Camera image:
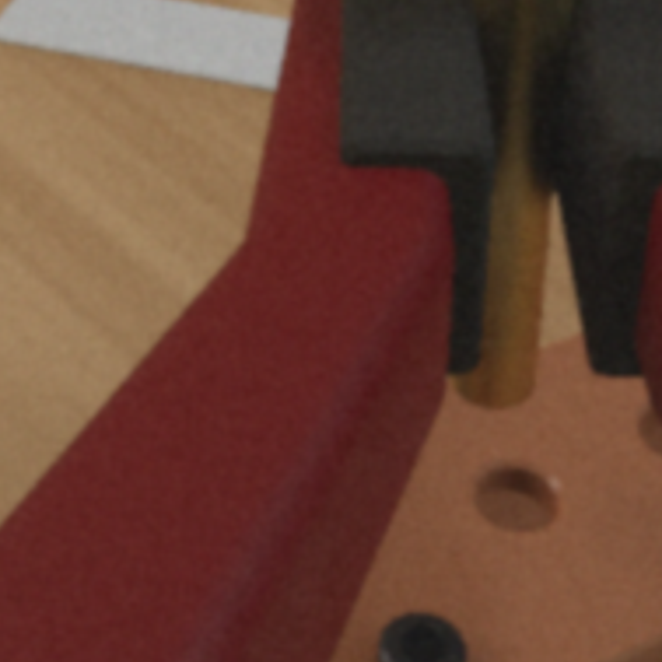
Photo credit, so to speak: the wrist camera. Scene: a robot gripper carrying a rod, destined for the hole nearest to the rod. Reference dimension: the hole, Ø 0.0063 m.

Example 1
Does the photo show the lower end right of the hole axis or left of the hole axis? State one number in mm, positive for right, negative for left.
-3.0

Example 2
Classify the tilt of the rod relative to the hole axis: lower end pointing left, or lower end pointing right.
Right
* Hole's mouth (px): (516, 495)
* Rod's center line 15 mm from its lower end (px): (505, 210)
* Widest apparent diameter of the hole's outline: 88 px
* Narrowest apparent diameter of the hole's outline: 64 px
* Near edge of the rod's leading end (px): (487, 408)
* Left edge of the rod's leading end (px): (457, 378)
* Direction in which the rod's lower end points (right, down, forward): [-0.02, 0.88, 0.48]
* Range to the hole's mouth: 12.0 cm
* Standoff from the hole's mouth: 9.3 mm
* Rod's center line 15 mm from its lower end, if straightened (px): (521, 210)
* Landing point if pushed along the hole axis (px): (476, 481)
